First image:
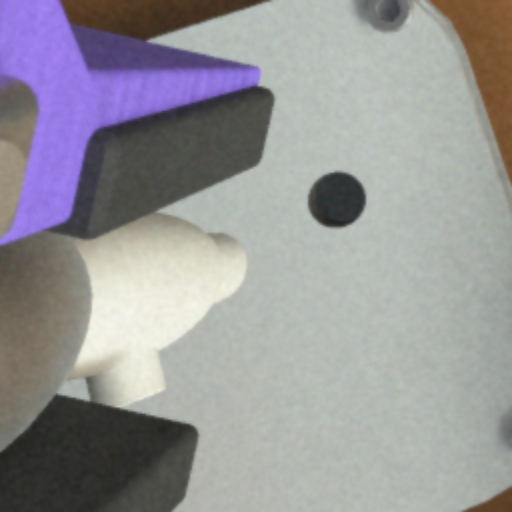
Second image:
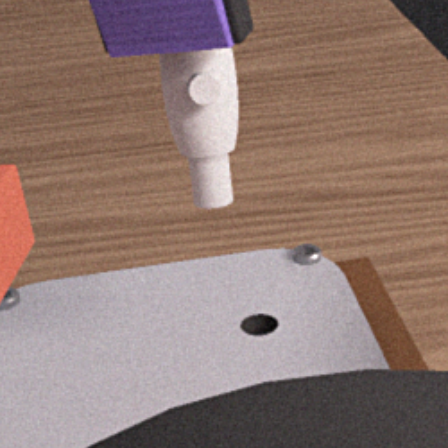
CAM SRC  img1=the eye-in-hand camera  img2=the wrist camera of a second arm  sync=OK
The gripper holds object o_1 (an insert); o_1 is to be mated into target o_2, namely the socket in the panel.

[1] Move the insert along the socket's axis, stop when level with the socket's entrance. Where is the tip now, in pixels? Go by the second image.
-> x=225, y=326
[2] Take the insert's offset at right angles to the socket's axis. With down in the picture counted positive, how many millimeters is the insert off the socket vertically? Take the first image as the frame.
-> 0.9 mm
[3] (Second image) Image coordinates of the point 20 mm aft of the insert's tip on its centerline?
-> x=199, y=81
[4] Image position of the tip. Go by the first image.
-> x=213, y=267
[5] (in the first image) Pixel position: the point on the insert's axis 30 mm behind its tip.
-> x=27, y=306
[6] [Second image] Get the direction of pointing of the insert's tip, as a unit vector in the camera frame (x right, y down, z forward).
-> [0.09, 0.93, 0.35]
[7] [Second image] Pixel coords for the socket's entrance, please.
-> x=259, y=324
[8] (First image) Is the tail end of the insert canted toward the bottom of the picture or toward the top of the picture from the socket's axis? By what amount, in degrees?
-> up, 11°
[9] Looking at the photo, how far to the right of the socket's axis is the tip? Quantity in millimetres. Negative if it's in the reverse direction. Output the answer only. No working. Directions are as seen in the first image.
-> -6.0
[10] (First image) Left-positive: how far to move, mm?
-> -6.0 mm
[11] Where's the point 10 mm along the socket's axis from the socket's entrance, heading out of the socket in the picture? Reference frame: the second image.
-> x=256, y=277
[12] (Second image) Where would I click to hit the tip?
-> x=213, y=202
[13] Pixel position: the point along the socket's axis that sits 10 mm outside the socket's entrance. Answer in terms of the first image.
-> x=316, y=219
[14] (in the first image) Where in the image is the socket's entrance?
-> x=337, y=200
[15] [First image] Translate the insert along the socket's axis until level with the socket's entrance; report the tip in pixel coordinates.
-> x=284, y=209
